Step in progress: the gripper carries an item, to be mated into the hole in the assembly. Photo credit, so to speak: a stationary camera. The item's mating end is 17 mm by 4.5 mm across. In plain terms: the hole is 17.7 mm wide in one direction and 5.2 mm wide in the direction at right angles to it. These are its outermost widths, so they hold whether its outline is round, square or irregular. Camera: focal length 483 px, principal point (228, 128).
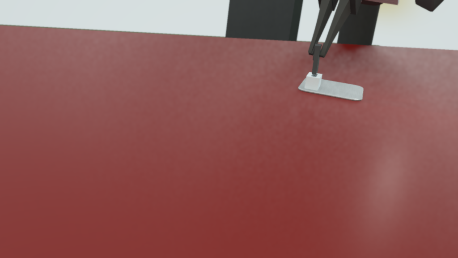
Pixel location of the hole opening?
(314, 75)

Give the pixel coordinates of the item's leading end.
(314, 72)

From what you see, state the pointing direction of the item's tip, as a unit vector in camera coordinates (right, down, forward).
[-0.08, 0.95, 0.30]

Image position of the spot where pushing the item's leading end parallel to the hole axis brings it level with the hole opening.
(314, 75)

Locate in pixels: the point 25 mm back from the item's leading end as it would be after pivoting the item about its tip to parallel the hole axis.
(319, 48)

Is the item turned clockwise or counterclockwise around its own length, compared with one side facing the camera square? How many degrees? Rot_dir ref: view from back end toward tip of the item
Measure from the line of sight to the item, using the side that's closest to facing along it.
Hard to tell from this view: somewhere between 20 degrees clockwise and 9 degrees counterclockwise. A closer look or another angle would help.

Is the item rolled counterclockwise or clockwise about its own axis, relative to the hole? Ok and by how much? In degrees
Unclear from this view: somewhere between 13 degrees clockwise and 15 degrees counterclockwise. A closer look or another angle would help.

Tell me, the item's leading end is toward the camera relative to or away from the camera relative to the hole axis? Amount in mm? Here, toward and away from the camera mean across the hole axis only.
Hard to tell from this view: probably between 9 mm toward and 15 mm away. I'd look again from closer, or from another side.

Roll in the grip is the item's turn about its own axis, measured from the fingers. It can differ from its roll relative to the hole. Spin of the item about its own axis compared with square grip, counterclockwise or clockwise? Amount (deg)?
Unclear from this view: probably between 1 degree clockwise and 28 degrees counterclockwise. I'd look again from closer, or from another side.

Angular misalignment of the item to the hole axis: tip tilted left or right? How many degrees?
right, 2 degrees
